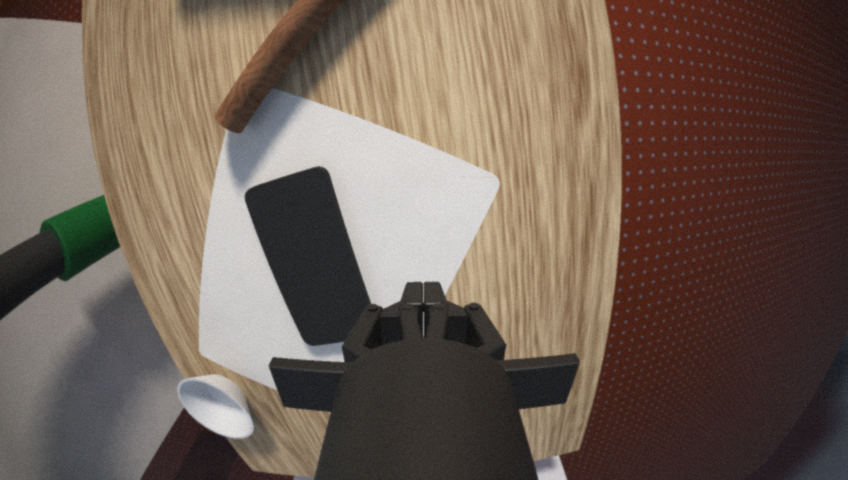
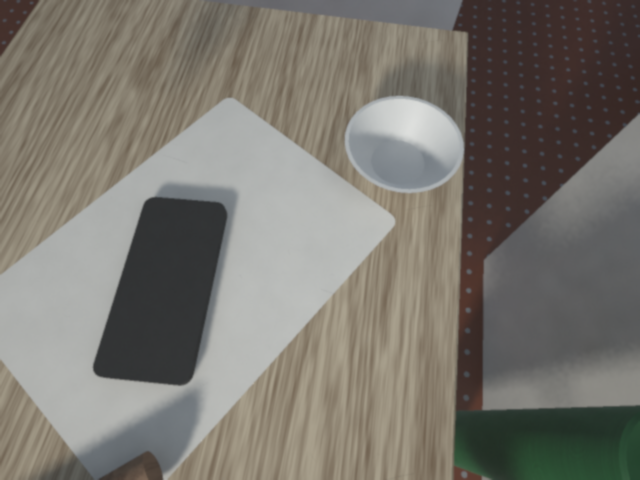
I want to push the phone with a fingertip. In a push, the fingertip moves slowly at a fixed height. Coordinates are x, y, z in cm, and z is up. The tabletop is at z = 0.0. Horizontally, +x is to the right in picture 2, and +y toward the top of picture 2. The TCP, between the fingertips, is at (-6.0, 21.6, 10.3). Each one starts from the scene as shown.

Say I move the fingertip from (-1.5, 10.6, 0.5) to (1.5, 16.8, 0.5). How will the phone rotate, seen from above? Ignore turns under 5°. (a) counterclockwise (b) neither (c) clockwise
b

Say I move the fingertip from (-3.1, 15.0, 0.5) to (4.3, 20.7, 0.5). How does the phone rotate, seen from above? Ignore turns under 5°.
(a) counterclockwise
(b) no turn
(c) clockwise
a

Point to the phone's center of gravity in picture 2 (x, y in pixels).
(166, 283)

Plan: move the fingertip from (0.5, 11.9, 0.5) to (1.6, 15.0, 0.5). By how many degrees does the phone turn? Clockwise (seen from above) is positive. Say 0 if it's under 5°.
0

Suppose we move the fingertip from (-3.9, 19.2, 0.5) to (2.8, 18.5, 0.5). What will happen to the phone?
It slides, and turns counterclockwise by about 25° (seen from above).

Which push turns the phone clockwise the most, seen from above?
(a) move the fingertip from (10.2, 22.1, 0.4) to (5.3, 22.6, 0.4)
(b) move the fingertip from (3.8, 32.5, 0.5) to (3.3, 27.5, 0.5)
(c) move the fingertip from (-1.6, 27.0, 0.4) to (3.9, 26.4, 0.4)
(c)
